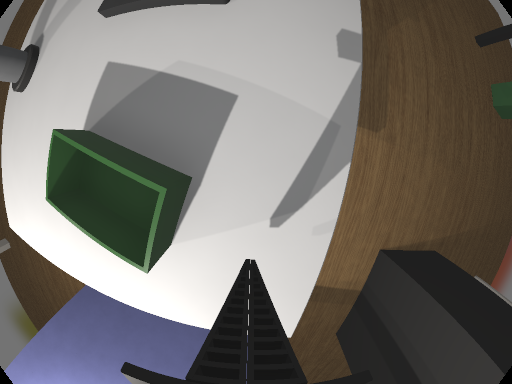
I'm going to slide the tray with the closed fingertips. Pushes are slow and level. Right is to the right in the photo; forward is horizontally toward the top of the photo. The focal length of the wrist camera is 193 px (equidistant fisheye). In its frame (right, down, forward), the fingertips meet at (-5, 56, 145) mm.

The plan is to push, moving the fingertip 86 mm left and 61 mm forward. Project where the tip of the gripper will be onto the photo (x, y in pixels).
(139, 187)

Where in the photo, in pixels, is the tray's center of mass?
(109, 188)

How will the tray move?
It slides, and turns counterclockwise by about 10° (seen from above).
